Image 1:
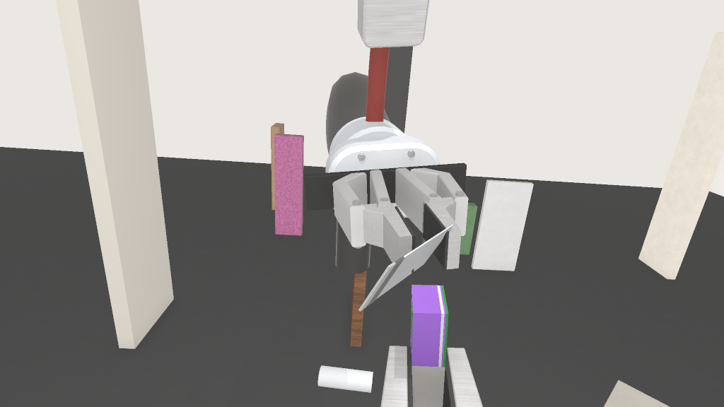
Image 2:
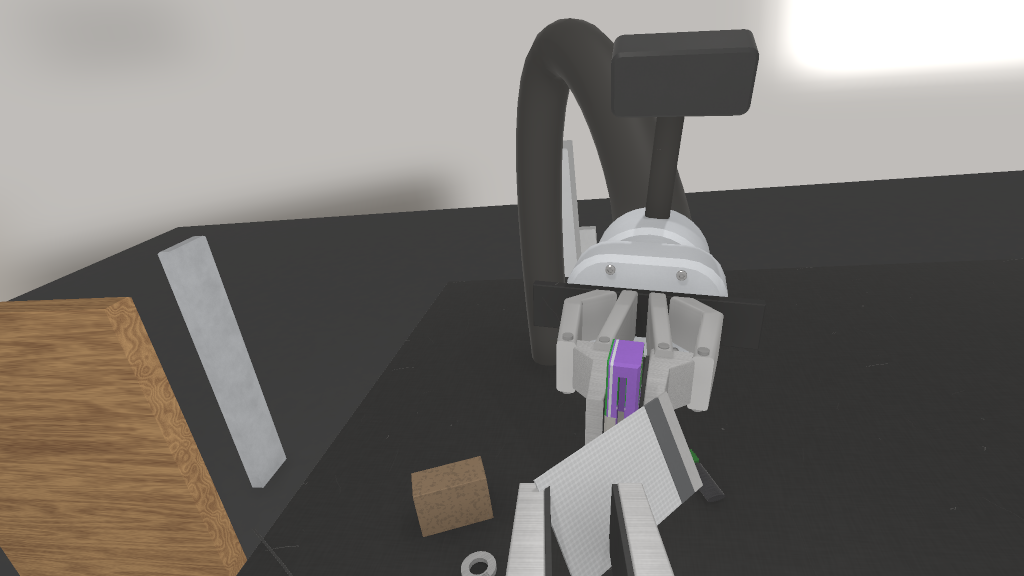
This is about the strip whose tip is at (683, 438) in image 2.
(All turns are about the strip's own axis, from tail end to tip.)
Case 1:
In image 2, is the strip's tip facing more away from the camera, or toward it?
away
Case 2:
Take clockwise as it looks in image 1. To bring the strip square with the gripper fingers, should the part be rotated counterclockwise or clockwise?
counterclockwise
